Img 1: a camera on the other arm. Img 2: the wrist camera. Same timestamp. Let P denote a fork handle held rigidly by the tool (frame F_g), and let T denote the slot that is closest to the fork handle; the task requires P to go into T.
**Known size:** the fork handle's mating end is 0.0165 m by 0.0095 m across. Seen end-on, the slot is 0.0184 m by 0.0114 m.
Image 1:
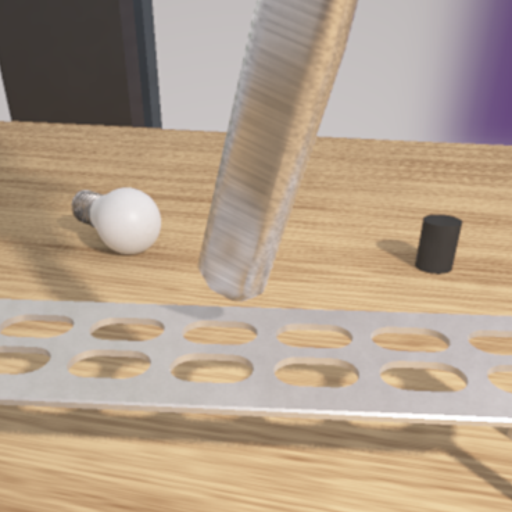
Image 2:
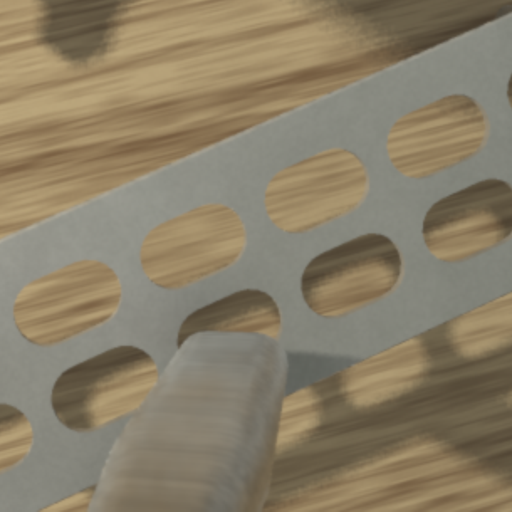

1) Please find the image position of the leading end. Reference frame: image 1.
[227, 289]

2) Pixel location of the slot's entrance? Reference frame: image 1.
[219, 332]

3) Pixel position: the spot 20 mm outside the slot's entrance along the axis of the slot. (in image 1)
[217, 253]

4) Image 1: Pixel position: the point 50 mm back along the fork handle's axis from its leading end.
[292, 56]

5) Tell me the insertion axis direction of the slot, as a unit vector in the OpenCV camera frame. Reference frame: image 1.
[0.00, 0.84, 0.55]

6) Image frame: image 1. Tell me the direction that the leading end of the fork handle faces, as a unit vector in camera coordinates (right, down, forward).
[-0.24, 0.69, 0.68]

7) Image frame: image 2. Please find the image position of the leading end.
[234, 357]

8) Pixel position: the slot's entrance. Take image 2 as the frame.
[230, 331]

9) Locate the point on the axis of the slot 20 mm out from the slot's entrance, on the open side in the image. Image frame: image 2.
[260, 367]

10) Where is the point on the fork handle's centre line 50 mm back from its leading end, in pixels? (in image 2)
[193, 459]

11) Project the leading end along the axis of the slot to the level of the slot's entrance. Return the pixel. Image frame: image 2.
[219, 338]

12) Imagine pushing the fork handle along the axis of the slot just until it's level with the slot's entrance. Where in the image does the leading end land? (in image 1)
[228, 331]

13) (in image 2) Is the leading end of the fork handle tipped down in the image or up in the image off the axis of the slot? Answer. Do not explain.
down

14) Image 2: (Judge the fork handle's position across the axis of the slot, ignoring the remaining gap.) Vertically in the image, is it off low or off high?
Low

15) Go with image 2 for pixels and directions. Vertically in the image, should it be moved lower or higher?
Higher

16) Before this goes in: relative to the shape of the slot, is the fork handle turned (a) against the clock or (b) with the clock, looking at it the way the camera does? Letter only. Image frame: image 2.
b

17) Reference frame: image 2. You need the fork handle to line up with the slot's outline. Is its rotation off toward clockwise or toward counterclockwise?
It's off toward clockwise.

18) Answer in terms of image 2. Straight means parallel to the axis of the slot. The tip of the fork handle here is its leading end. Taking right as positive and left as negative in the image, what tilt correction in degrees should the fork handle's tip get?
-18°

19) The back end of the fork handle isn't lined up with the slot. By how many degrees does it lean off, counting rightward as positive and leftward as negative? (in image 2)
-18°

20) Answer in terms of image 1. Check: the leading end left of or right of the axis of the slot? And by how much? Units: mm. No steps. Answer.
right, 2.1 mm

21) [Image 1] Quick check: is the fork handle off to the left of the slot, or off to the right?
It's off to the right.
